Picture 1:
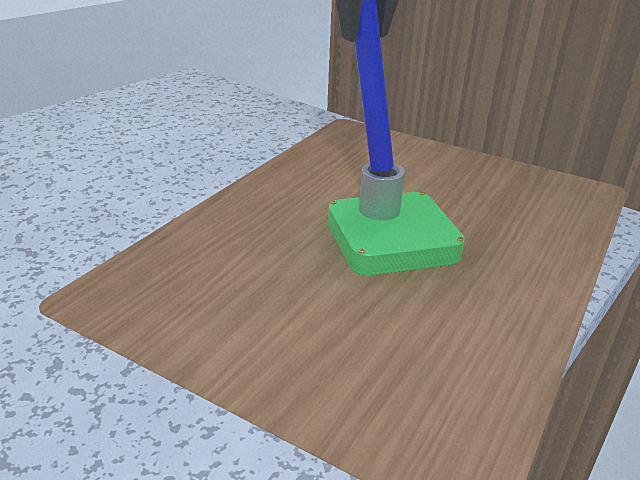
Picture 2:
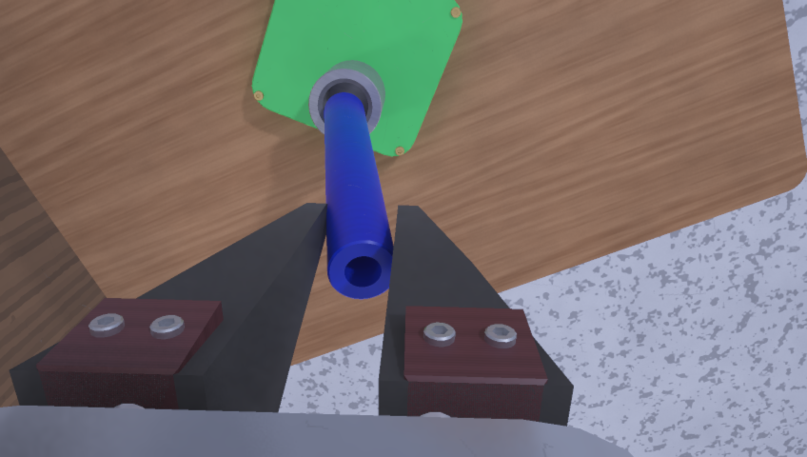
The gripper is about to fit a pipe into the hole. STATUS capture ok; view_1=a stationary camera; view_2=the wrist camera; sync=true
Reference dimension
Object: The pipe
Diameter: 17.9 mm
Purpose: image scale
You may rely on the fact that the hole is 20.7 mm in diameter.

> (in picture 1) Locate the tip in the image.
(382, 166)
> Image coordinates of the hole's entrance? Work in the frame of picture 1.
(383, 169)
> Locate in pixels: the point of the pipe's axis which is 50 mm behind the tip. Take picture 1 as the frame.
(374, 104)
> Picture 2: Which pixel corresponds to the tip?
(344, 112)
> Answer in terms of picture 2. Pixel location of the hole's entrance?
(345, 106)
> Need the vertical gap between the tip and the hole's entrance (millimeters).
2 mm
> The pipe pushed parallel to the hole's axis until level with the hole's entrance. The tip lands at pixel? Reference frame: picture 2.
(344, 111)
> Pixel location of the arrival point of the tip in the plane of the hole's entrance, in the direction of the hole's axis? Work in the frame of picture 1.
(381, 168)
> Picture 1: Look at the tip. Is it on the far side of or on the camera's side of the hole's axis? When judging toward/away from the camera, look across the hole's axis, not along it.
Far side
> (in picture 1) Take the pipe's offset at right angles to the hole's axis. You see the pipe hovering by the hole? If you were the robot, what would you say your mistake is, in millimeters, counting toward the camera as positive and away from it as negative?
-2 mm
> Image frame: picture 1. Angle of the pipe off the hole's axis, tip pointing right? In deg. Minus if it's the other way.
11
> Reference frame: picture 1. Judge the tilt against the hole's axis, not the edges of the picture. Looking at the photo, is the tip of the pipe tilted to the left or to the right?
To the right.
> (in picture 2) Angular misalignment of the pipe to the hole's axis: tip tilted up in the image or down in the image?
Up
